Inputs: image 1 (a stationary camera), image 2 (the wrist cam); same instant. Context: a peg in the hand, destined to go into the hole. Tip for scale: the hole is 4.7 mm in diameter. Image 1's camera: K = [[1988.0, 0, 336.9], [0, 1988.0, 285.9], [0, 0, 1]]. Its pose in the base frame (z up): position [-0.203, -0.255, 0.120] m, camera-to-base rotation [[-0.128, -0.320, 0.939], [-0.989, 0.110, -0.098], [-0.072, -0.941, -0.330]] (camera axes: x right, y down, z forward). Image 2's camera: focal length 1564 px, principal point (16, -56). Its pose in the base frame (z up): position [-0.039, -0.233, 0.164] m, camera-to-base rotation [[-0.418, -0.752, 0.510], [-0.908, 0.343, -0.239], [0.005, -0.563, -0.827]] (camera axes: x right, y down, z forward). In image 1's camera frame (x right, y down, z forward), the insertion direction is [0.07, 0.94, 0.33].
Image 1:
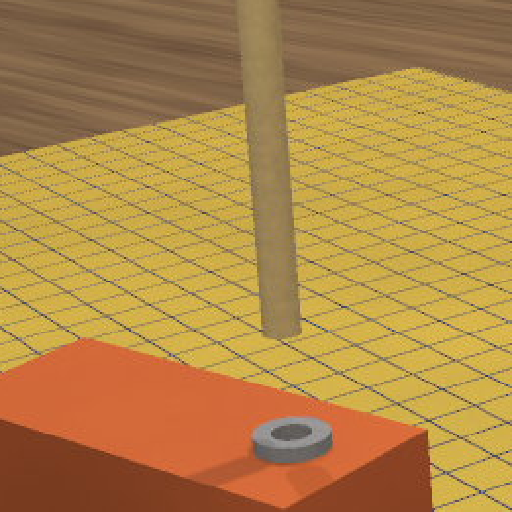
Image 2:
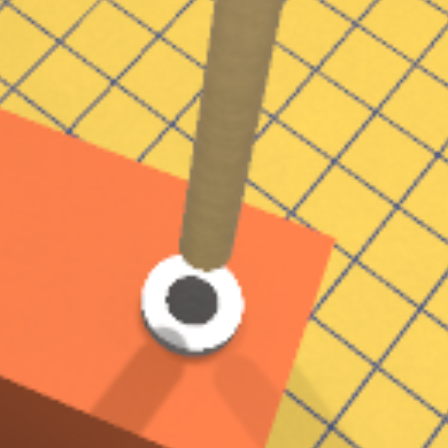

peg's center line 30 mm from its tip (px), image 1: (262, 62)

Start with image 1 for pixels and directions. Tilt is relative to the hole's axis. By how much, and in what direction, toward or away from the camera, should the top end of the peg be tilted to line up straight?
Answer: 5° toward the camera

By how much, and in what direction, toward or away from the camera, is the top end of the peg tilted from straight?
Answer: 5° away from the camera
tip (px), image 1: (282, 333)
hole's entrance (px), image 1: (291, 432)

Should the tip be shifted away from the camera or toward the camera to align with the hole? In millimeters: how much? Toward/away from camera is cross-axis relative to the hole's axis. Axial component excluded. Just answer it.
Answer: 0.0 mm
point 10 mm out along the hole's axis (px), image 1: (284, 349)
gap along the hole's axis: 11.8 mm
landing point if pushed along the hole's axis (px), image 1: (290, 432)
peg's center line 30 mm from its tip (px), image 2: (242, 36)
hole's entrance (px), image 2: (192, 300)
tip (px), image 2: (205, 247)
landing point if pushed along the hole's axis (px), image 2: (191, 301)
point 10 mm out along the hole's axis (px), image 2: (204, 256)
